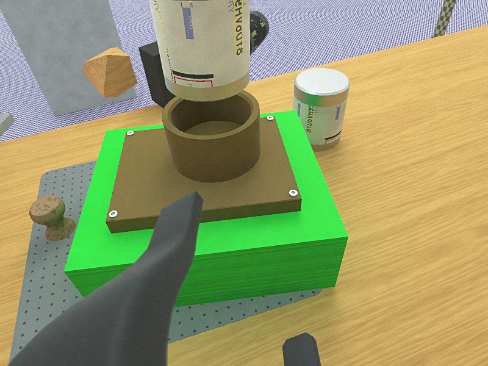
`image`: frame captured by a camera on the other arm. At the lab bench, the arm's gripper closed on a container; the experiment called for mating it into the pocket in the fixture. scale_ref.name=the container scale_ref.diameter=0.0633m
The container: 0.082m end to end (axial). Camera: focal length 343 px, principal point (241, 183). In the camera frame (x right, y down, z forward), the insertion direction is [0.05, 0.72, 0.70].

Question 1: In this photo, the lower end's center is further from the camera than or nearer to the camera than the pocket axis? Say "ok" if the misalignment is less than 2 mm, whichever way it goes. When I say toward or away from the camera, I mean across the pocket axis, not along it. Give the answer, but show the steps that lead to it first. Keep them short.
Lower end at (208, 81), pocket at (210, 109)
Gap along the axis ≈ 23.2 mm
Pushed straight in, it lands at (211, 107)
Its miss has a component of 2.1 px further from the camera
Scale that way ≈ 0.67 px/mm
Offset = 2.1 / 0.67 = 3.1 mm
=> Further
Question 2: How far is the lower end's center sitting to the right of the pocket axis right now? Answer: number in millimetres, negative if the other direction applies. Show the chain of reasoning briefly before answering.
Lower end at (208, 81), pocket at (210, 109)
Gap along the axis ≈ 23.2 mm
Pushed straight in, it lands at (211, 107)
Its miss has a component of 1.2 px to the right
Scale that way ≈ 1.25 px/mm
Offset = 1.2 / 1.25 = 1.0 mm
=> +1.0
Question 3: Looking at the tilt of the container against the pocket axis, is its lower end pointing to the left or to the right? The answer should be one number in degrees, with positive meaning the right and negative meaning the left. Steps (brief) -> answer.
Lower end at (208, 81)
50 mm back along its center line: (201, 10)
If it were straight, that would be at (198, 10)
The difference has a component of 2.4 px to the right
At about 1.53 px/mm, that's 2.4 / 1.53 = 1.6 mm
Its top leans asin(1.6 / 50) = 2° that way, so its lower end points to the left
=> -2
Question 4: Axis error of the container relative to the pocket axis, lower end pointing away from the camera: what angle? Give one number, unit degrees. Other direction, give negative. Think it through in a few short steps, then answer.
If it were straight, the container would be seen about 63° from end-on
It's seen about 62° from end-on
Its top leans 63 - 62 = 1° nearer to the camera, so its lower end points further from the camera
=> +1
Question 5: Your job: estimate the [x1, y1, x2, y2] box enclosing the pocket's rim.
[170, 89, 251, 133]
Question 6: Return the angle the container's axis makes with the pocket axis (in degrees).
2°
